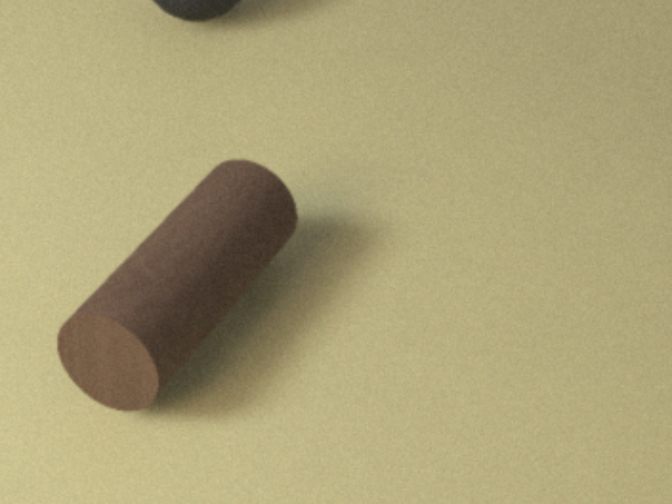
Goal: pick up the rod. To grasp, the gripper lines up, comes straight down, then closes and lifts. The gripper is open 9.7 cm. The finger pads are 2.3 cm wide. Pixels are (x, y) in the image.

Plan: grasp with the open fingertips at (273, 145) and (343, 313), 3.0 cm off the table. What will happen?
It slips out as the fingers close.
